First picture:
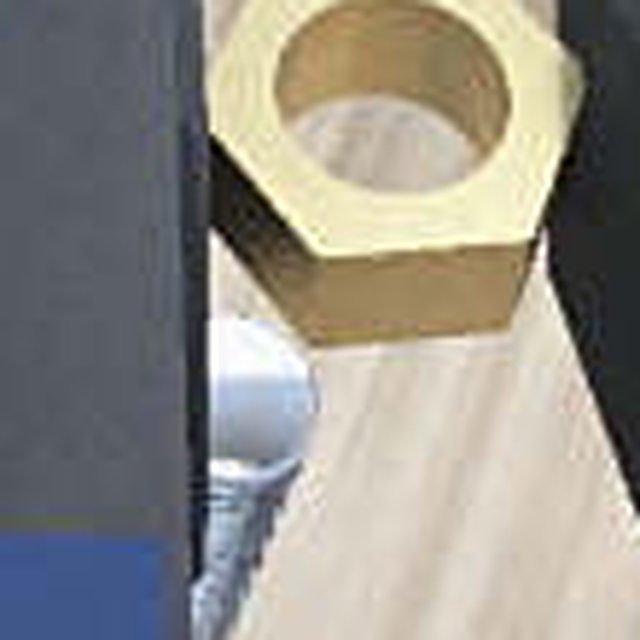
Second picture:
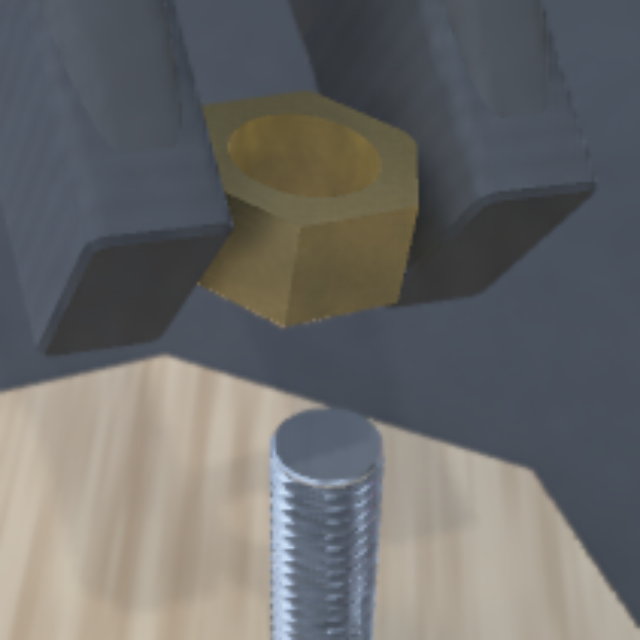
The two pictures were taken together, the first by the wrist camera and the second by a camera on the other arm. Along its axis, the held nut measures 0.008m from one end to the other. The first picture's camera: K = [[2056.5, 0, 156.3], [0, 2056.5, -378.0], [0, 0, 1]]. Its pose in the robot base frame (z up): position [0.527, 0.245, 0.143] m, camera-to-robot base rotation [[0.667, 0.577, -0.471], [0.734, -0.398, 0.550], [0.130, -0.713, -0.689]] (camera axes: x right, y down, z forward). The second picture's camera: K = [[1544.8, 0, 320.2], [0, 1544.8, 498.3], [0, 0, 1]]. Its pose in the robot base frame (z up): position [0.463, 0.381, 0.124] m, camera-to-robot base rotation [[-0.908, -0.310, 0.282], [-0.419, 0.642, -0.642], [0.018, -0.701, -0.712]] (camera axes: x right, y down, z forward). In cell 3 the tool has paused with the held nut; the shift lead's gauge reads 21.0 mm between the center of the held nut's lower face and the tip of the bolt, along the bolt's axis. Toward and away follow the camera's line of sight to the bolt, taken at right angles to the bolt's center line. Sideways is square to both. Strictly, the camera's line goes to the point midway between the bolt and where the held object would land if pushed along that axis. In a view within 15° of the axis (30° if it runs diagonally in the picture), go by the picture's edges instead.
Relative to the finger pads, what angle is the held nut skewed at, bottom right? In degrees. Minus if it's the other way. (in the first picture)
0.0
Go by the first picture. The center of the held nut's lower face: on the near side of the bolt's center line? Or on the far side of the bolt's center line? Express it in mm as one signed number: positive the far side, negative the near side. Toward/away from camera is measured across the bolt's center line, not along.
2.0
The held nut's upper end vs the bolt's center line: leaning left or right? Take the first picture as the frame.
left
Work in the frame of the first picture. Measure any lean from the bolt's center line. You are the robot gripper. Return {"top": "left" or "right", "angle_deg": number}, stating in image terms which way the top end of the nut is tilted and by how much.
{"top": "left", "angle_deg": 7.2}
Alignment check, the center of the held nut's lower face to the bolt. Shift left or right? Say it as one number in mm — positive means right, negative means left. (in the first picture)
-3.3
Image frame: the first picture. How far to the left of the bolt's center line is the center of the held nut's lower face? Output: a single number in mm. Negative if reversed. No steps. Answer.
-3.3
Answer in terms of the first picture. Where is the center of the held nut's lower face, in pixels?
[378, 190]
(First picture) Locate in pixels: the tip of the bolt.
[234, 394]
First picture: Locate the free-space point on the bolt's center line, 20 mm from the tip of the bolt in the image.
[298, 207]
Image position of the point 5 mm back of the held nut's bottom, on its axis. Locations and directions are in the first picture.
[386, 133]
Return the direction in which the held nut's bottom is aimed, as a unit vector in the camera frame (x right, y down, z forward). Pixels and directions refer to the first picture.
[0.00, 0.73, 0.69]
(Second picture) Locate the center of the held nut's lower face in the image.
[289, 254]
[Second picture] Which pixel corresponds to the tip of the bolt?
[327, 443]
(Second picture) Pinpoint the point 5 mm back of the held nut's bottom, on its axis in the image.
[298, 196]
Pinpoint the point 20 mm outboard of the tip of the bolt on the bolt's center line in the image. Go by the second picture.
[333, 250]
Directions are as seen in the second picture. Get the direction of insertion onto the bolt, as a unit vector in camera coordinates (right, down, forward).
[-0.02, 0.70, 0.71]
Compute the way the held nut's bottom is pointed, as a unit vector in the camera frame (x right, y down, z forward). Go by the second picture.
[-0.14, 0.72, 0.68]
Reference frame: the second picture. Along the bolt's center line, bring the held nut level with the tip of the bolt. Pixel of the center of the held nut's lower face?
[288, 459]
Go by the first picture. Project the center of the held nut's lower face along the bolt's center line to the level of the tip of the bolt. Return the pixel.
[301, 387]
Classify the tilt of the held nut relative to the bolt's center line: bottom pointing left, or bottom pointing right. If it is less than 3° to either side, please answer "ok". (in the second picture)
left
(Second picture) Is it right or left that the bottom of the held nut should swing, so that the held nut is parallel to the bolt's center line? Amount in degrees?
right, 7.2°
